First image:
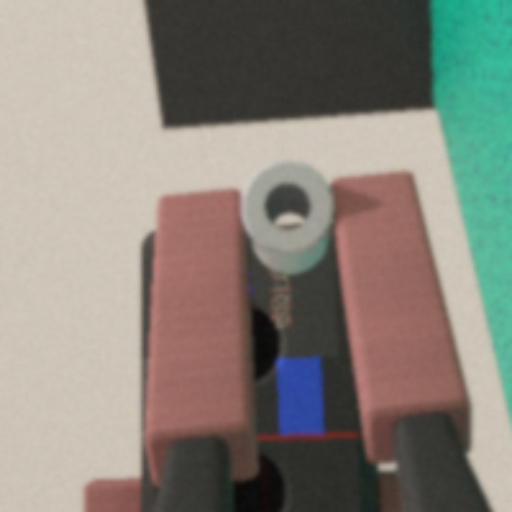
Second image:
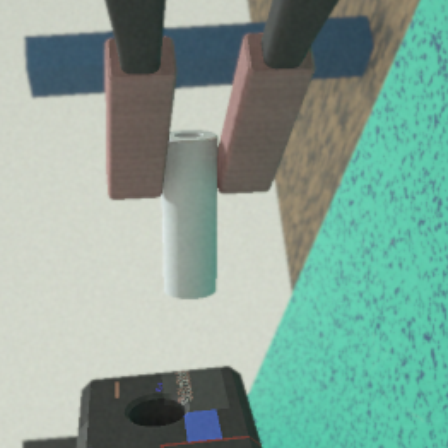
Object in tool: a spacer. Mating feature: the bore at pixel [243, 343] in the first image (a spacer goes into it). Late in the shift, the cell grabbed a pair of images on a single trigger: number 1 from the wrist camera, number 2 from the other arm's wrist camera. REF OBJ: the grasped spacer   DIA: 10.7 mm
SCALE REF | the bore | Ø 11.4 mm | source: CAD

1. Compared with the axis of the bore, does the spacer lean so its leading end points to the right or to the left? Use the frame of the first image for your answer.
left

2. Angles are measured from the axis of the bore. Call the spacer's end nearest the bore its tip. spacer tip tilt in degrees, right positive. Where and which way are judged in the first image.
-4

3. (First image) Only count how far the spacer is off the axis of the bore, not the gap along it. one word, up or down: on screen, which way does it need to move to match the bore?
down

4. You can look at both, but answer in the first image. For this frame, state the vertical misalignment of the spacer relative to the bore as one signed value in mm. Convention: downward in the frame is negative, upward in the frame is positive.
+14.4 mm

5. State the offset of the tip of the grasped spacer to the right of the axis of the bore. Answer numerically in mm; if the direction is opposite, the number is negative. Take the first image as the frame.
+8.6

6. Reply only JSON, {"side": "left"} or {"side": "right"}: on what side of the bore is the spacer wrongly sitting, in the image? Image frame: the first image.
{"side": "right"}
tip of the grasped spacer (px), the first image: (290, 233)
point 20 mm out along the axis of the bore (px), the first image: (226, 343)
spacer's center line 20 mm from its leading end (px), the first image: (288, 217)
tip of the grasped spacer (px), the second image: (190, 289)
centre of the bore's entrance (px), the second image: (157, 409)
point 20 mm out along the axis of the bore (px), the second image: (147, 317)
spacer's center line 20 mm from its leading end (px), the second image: (189, 191)
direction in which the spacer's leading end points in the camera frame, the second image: [0.02, 0.89, 0.45]
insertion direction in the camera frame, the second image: [0.09, 0.88, 0.46]
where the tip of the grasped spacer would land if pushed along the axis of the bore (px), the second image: (196, 371)
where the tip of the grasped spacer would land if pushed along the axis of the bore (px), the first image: (299, 245)

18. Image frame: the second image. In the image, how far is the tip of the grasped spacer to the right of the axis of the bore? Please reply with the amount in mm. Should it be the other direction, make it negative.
+8.8

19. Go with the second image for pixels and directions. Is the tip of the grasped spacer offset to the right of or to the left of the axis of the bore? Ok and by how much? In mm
8.8 mm right

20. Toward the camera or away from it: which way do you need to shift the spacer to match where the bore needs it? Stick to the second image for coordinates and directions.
Toward

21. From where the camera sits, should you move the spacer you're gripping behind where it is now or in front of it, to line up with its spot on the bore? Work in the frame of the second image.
In front
